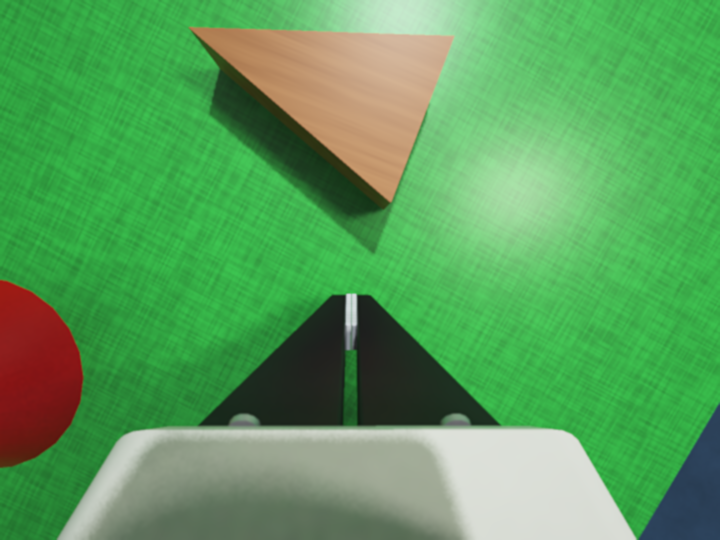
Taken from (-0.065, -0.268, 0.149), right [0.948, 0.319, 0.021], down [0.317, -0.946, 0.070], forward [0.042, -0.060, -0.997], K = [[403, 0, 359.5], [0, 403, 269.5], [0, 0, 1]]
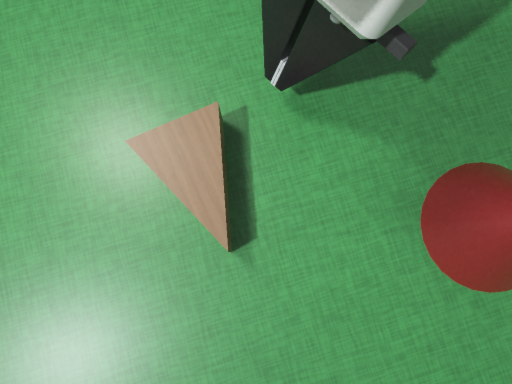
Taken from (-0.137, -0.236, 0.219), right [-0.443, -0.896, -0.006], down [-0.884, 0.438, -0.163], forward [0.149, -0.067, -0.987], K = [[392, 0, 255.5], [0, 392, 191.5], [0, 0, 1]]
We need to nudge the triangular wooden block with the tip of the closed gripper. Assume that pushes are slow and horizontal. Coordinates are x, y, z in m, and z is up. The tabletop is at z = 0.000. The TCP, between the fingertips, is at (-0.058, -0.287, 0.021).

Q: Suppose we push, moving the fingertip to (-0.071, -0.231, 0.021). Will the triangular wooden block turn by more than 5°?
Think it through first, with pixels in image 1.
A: The push goes from (351, 305) to (369, 122).
In image 1, it goes mostly up.
The center of mass is at (346, 105). Projected to the push's height, it's at (346, 98).
The push's line passes right of the center of mass.
Pushing up, right of the center of mass, turns it counterclockwise.
Answer: Yes
